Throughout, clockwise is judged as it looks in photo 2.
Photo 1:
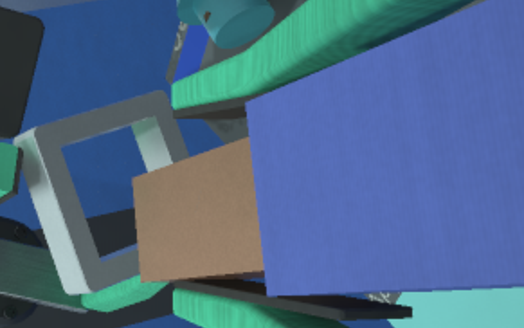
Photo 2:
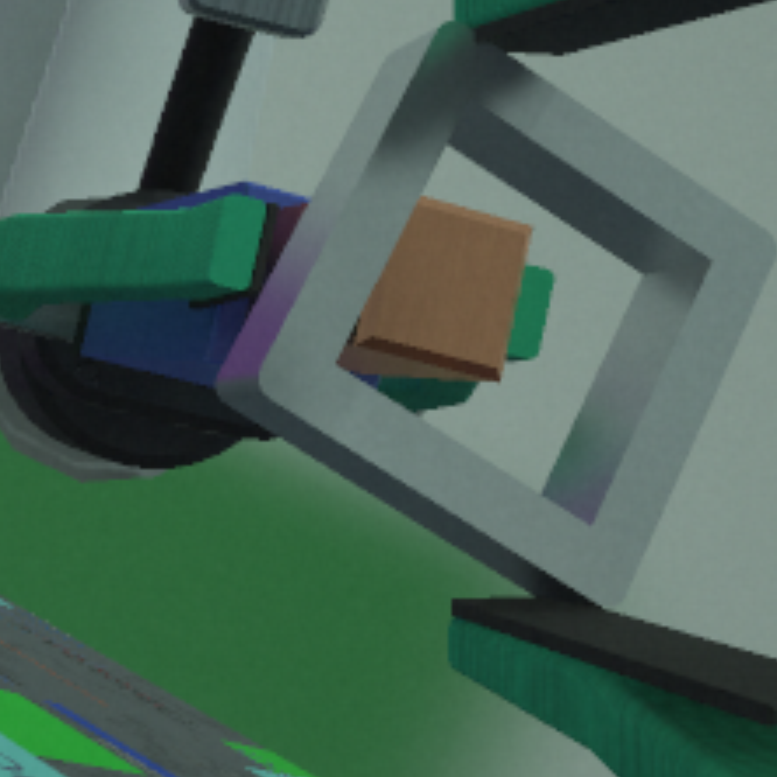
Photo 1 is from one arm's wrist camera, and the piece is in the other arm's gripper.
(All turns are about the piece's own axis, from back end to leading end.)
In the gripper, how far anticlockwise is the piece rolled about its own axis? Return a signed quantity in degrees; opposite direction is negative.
-31
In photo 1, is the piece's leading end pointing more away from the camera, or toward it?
Toward
